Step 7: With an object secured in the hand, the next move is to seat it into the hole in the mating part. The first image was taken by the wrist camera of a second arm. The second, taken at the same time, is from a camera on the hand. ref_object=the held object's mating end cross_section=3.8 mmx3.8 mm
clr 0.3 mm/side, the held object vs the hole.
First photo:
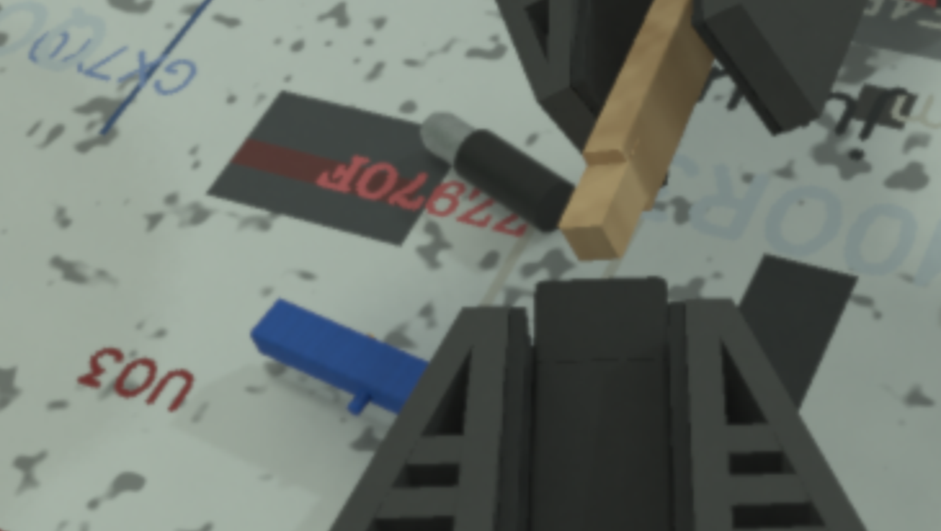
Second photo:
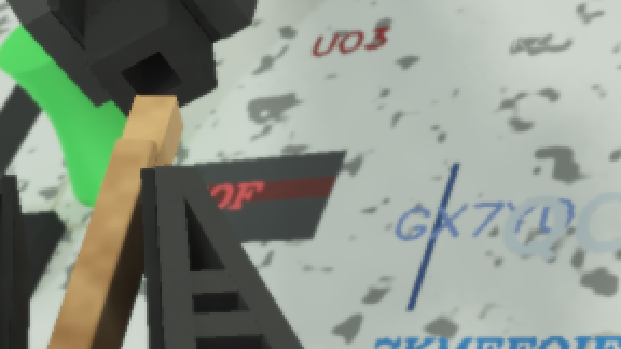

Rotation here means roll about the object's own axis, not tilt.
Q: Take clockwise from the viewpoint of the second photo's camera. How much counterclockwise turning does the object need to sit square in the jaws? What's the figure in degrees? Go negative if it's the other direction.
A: -10
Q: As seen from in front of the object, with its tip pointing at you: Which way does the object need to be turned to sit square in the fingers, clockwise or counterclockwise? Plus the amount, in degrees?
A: 10° counterclockwise
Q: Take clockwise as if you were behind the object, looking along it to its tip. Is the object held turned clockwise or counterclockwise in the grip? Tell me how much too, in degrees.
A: 10° counterclockwise
